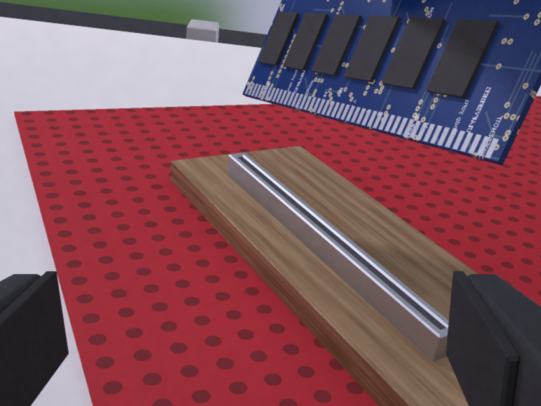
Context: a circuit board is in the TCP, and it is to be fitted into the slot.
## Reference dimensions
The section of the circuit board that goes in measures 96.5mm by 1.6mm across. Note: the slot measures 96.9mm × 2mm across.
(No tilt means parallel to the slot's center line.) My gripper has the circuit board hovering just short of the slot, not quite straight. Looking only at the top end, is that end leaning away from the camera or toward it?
Away from the camera.

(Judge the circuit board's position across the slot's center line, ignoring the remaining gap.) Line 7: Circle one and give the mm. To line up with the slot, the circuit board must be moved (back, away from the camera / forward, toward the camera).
Back, away from the camera, 7.3 mm

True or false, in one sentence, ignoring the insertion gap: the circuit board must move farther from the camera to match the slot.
True, it must move farther from the camera.

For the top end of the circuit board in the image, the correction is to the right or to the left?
left

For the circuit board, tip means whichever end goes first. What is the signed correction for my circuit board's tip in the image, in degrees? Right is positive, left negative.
15°

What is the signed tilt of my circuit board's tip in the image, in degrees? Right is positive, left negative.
-15°
